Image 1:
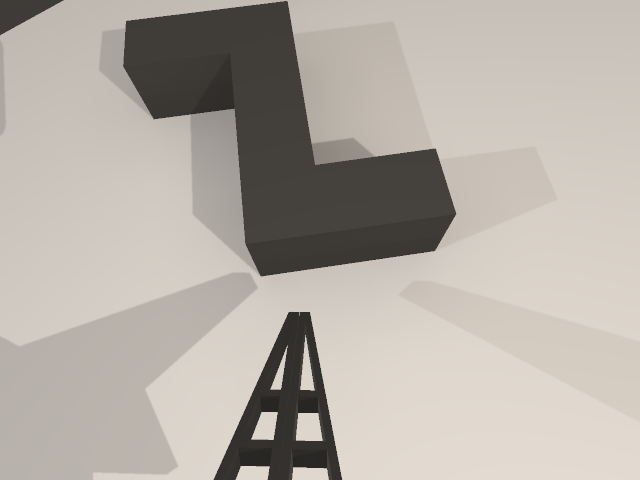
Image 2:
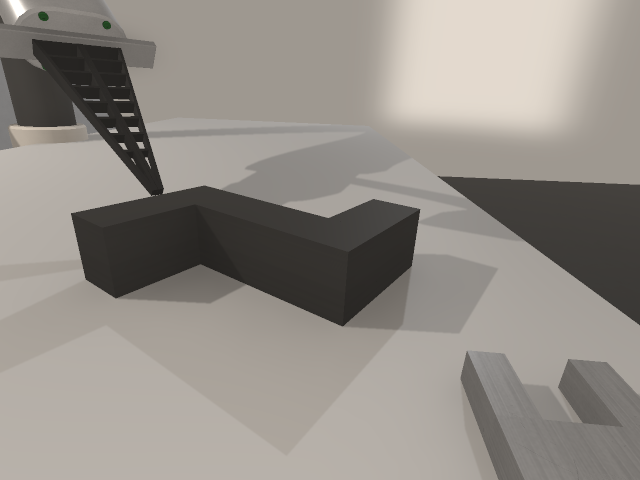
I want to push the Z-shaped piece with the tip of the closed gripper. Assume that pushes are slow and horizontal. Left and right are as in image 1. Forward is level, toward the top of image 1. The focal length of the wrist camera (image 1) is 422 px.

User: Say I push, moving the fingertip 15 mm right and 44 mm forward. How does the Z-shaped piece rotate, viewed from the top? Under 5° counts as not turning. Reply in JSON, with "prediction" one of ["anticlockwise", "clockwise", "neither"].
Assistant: {"prediction": "anticlockwise"}

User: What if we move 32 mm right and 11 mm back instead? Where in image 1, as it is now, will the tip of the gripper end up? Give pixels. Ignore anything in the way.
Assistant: [414, 357]

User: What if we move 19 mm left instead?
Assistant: [234, 318]
